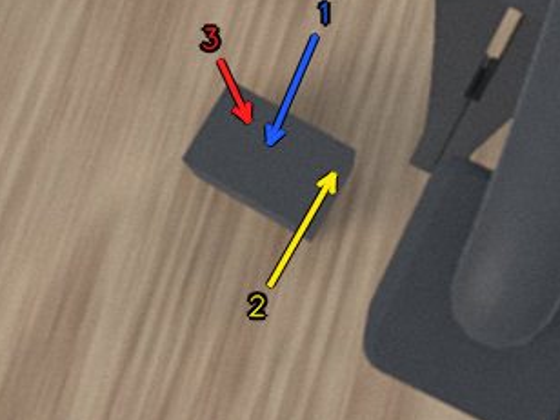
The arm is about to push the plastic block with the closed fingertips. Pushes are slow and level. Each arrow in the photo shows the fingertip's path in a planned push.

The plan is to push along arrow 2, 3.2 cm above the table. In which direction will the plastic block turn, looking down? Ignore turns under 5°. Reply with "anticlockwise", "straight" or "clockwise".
anticlockwise
